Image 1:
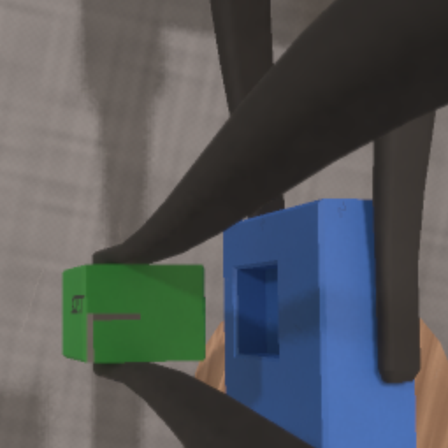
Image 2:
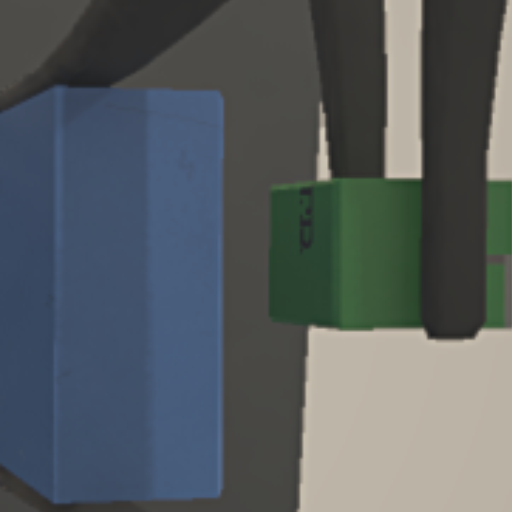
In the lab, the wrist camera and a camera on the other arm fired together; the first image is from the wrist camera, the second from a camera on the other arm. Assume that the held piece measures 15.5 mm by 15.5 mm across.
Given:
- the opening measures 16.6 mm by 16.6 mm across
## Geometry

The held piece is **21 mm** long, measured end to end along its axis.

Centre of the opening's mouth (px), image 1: (254, 311)
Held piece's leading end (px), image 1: (188, 312)
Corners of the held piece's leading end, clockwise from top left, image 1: (173, 273), (204, 268), (205, 356), (174, 352)
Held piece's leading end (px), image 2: (299, 254)
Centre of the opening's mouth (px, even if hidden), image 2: (155, 331)
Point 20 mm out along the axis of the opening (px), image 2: (332, 329)
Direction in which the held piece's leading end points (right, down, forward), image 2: [-0.98, 0.00, -0.18]
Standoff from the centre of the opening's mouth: 1.62 cm
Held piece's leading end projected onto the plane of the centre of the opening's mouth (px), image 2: (155, 253)
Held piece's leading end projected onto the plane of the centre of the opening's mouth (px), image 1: (275, 311)
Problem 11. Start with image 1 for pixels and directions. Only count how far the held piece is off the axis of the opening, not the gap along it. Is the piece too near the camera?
Yes
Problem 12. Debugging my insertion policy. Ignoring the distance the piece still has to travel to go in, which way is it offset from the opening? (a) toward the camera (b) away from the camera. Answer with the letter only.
a
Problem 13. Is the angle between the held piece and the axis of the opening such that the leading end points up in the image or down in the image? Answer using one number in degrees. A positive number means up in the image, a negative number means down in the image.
0
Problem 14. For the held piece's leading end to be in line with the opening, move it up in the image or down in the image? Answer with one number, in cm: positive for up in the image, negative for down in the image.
0.01
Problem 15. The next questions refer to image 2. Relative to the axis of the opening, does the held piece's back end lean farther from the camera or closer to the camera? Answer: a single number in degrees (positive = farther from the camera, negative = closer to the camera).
0
